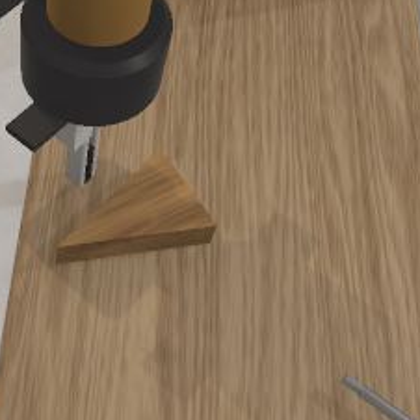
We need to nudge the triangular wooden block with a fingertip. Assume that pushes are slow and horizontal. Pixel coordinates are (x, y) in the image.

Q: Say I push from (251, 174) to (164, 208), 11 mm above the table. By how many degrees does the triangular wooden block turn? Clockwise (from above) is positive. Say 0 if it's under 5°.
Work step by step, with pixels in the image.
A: In the image, it goes mostly left.
The center of mass is at (143, 214).
The push's line passes through the center of mass.
Pushing left, through the center of mass, slides it with almost no turn.
Answer: 0
